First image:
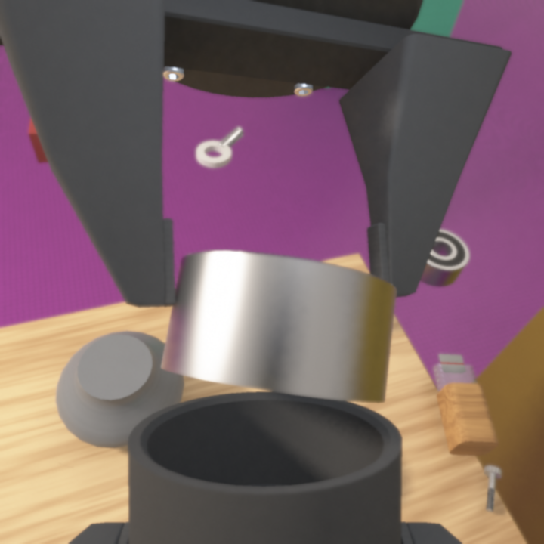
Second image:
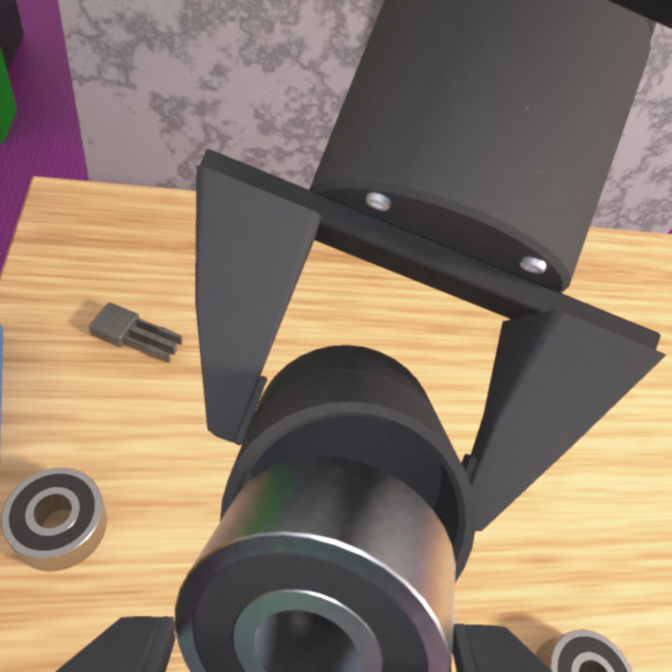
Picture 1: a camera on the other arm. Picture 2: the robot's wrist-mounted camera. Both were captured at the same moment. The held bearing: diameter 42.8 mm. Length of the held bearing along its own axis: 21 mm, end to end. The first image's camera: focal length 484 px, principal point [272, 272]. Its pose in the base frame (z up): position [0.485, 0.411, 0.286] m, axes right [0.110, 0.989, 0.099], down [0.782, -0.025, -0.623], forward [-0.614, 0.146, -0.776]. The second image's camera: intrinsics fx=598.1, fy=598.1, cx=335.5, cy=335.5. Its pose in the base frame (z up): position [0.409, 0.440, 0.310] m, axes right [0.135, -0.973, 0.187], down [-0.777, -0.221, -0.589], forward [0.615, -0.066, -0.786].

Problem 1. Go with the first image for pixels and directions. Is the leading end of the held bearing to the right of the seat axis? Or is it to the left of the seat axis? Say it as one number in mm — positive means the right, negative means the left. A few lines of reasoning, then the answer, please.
Leading end at [272, 383], seat at [265, 428]
Gap along the axis ≈ 7.7 mm
Pushed straight in, it lands at [272, 422]
Its miss has a component of 6.7 px to the right
Scale that way ≈ 5.24 px/mm
Offset = 6.7 / 5.24 = 1.3 mm
Answer: 1.3

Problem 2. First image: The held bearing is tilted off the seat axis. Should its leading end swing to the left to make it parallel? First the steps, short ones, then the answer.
Leading end at [272, 383]
20 mm back along its center line: [286, 282]
If it were straight, that would be at [272, 280]
The difference has a component of 15.0 px to the right
At about 5.09 px/mm, that's 15.0 / 5.09 = 2.9 mm
Its rear end leans asin(2.9 / 20) = 8° that way, so its leading end points to the left
Answer: No

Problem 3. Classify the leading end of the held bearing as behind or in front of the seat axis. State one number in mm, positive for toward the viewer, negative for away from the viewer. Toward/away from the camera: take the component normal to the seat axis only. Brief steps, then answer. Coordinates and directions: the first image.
The first image: leading end at [272, 383], seat at [265, 428]
The second image: leading end at [335, 559], seat at [348, 524]
Let g be the gap along the axis, d the offset away from the first image's camera, and s the offset to the right in the first image
s ≈ 1.3 mm
In the first image it looks 8.4 mm out along the axis: 0.94 g + 0.34 d = 8.4
In the second image it looks 6.1 mm out along the axis: 0.49 g + 0.8 d - 0.35 s = 6.1
Solving: g = 7.7 mm, d = 3.5 mm
Answer: -3.5

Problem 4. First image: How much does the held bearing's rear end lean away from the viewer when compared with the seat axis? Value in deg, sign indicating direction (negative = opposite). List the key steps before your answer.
If it were straight, the held bearing would be seen about 75° from end-on
It's seen about 87° from end-on
Its rear end leans 87 - 75 = 12° away from the viewer, so its leading end points toward the viewer
Answer: 12
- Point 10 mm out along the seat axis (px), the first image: [265, 375]
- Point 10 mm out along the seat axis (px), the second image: [349, 553]
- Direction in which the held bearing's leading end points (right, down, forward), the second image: [0.21, -0.33, 0.92]
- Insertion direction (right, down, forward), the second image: [0.00, -0.20, 0.98]
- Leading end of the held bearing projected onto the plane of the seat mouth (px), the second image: [335, 537]
